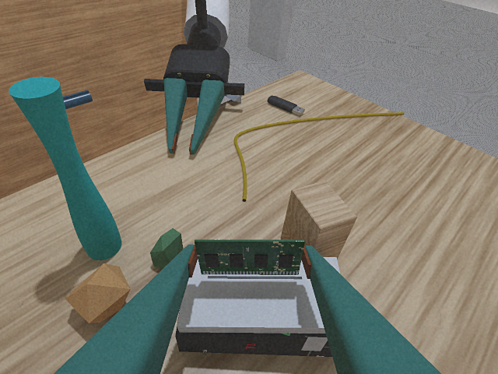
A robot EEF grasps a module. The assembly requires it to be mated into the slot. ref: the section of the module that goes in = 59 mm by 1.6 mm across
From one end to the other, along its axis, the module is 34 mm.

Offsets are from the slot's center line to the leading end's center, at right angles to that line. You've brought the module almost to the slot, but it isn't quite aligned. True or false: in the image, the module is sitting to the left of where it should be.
True
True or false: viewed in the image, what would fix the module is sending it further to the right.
True
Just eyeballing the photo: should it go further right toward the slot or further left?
It should go further right.
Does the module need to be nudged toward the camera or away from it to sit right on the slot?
Away from it
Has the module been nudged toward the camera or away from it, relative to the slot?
Toward it
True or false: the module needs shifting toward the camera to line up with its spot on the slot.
False
